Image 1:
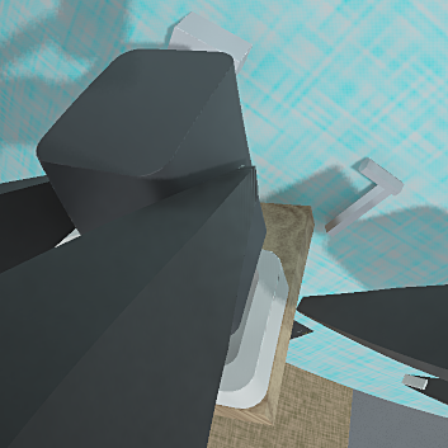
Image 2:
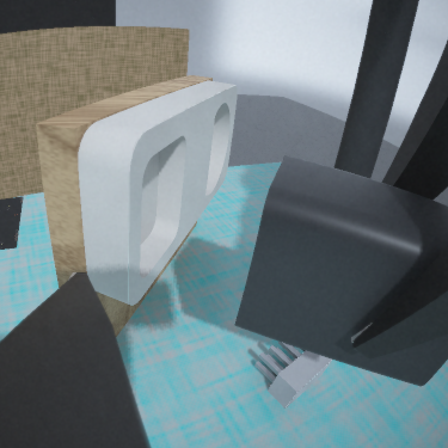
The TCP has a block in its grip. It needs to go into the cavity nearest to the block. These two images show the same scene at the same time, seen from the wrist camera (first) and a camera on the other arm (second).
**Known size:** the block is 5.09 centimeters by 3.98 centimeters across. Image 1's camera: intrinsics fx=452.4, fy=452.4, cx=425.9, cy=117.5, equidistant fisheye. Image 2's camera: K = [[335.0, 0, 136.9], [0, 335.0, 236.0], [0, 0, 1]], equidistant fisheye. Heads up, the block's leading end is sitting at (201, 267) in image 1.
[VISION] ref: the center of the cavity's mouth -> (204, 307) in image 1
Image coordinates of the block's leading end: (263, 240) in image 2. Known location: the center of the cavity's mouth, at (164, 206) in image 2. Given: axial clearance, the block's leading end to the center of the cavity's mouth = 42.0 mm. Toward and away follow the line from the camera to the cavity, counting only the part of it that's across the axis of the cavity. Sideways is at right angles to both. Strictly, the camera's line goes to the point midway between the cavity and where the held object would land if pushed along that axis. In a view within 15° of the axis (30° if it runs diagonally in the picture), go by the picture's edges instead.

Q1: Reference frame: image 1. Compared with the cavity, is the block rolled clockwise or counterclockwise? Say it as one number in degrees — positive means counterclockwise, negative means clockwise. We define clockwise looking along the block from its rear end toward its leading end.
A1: 0
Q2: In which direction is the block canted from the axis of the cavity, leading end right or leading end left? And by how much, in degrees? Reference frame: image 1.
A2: 1° left
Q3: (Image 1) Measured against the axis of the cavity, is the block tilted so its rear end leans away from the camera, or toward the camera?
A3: toward
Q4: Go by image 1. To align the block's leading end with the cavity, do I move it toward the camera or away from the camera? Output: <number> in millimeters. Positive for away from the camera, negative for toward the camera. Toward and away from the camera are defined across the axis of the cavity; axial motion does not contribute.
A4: 16
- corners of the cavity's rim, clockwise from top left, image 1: (183, 255), (262, 265), (234, 369), (145, 349)
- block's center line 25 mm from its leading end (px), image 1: (180, 221)
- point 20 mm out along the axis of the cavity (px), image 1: (189, 281)
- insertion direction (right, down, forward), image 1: [-0.04, 0.82, 0.57]
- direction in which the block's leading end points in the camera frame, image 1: [-0.09, 0.80, 0.59]
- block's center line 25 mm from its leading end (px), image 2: (334, 262)
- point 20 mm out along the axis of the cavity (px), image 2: (211, 219)
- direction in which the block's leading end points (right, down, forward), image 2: [-0.86, -0.28, 0.43]
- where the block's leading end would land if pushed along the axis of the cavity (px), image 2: (148, 207)
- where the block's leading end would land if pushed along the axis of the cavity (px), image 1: (233, 327)
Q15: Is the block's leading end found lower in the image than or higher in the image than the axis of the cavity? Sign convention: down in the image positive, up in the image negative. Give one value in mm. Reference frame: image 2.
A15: 2
